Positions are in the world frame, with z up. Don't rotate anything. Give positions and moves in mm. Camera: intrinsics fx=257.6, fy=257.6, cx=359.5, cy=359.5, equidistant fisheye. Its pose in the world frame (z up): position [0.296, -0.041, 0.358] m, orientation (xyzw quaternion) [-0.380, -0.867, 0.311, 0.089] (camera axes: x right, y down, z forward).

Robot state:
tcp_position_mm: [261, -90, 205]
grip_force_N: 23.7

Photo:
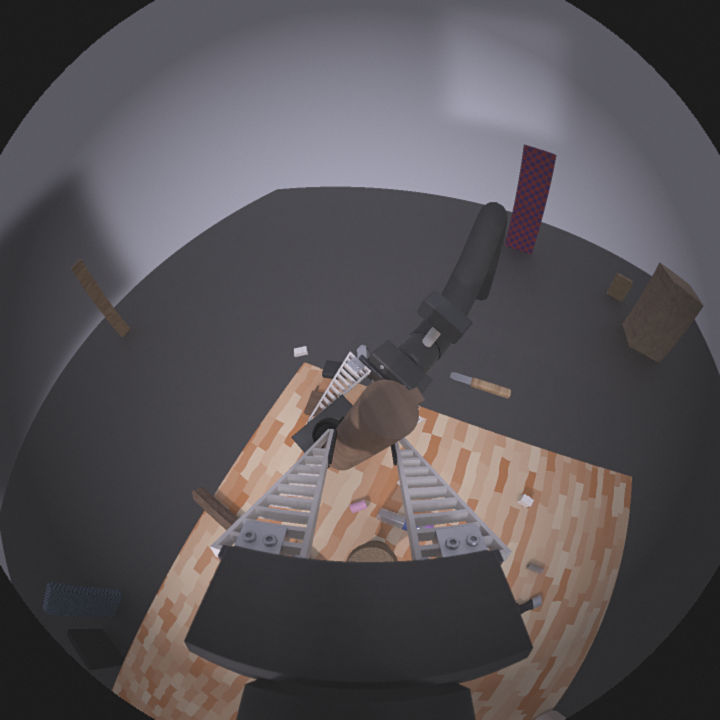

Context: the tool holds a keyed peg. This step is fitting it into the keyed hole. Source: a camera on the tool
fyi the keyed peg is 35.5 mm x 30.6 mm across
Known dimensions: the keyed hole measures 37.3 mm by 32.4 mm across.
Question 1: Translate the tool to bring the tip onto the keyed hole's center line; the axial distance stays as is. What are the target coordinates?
[255, -108, 211]
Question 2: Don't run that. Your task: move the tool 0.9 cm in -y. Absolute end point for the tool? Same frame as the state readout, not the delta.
[261, -99, 205]
